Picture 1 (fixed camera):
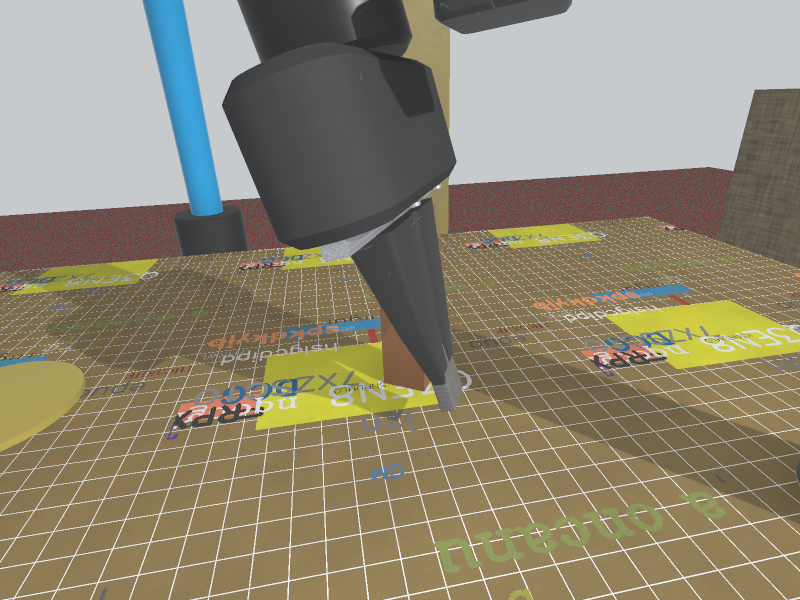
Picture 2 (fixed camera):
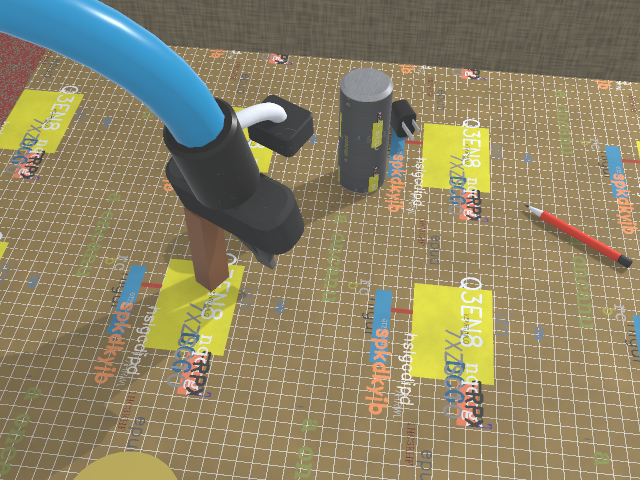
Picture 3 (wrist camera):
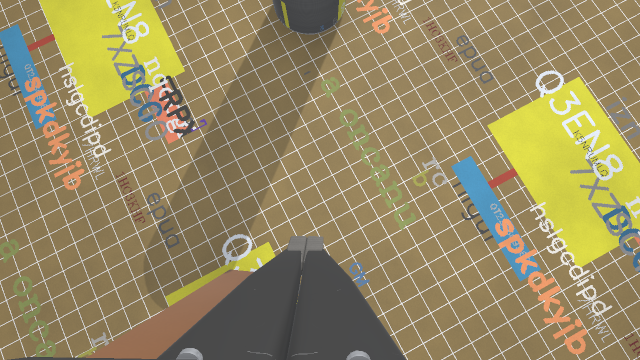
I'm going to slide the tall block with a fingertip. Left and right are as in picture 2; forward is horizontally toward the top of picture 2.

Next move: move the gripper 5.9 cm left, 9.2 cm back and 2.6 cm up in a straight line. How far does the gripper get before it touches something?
All the way
